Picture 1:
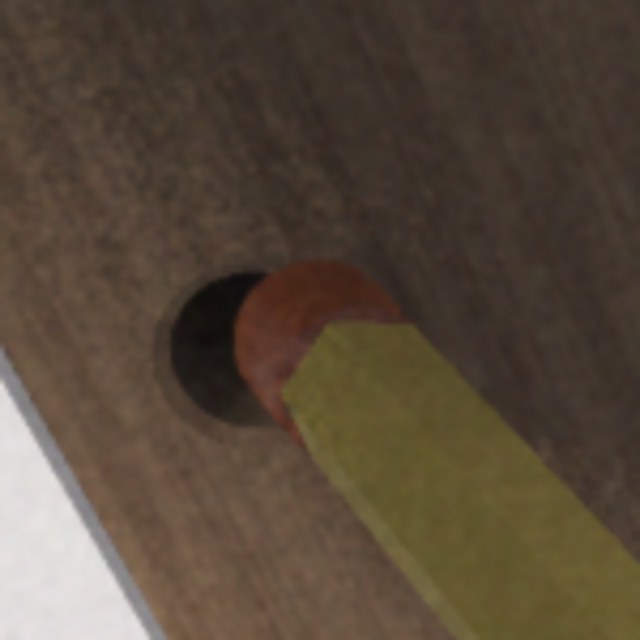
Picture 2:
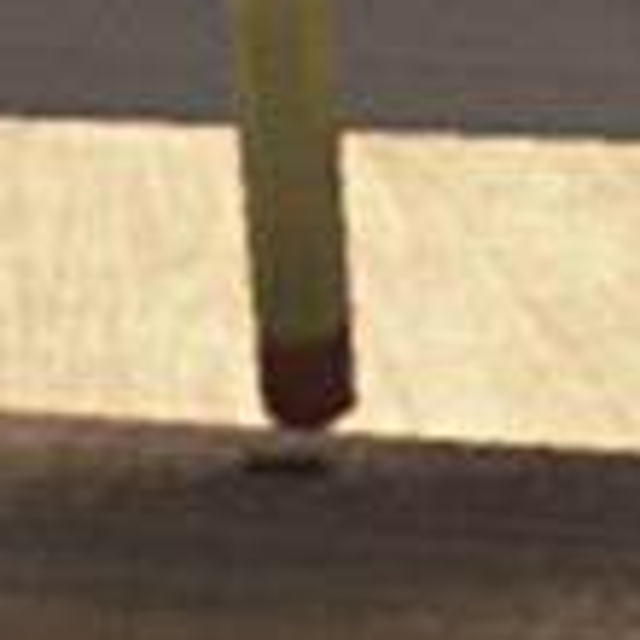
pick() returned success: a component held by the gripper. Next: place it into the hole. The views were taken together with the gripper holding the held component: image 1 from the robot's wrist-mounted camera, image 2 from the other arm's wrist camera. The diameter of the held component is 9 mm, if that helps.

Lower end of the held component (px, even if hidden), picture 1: (309, 330)
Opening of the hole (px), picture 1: (257, 357)
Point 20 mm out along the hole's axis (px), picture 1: (263, 506)
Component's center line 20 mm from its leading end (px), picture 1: (428, 468)
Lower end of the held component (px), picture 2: (309, 413)
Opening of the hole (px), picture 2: (282, 460)
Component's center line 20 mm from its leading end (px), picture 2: (294, 207)
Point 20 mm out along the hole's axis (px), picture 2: (292, 243)
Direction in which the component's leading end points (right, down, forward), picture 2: [0.04, 0.87, 0.49]
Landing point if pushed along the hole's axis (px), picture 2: (307, 474)
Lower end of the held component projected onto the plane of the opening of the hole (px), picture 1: (306, 293)
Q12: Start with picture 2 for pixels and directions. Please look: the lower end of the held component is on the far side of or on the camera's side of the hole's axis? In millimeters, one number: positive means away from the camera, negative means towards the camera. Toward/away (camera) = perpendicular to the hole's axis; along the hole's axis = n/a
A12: -4.4
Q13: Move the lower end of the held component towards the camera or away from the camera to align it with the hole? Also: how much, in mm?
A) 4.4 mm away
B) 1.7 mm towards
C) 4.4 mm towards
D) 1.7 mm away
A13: A
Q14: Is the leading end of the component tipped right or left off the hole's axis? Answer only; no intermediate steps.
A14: Right
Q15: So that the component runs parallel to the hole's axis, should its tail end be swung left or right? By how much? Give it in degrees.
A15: 6° right
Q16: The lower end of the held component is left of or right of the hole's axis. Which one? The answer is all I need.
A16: Right
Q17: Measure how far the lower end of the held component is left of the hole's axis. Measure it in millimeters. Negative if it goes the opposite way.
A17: -2.2
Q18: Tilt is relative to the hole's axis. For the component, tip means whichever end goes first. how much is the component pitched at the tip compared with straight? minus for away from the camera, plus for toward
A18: -14°
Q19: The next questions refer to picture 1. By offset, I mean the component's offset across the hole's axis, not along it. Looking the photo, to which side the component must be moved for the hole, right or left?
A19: Left
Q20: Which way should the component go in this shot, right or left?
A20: It should go left.
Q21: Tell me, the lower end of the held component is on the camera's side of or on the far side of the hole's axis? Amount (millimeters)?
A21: 3.9 mm to the camera's side
